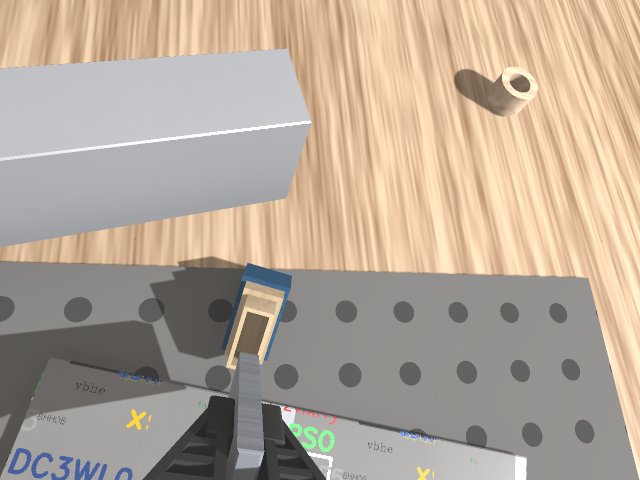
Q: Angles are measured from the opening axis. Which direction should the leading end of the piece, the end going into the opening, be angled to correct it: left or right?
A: right

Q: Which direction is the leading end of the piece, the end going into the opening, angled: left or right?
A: left

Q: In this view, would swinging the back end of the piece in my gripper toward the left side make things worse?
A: No

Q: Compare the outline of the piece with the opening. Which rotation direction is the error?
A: Counterclockwise

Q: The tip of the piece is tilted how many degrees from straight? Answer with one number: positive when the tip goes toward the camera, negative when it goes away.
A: -7°

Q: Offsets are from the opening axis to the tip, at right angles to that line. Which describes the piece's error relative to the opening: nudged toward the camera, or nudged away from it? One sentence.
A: It's nudged away from the camera.
